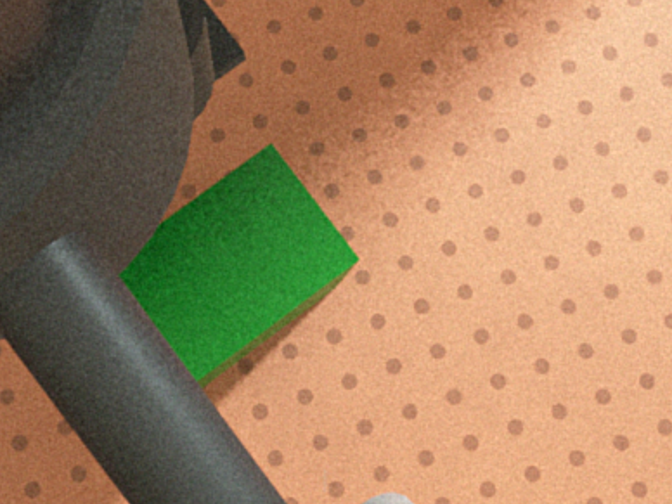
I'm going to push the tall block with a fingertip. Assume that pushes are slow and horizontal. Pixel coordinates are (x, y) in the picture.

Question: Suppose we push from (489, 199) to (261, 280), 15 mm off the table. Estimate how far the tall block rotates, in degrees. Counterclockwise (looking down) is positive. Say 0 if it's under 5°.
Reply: 0
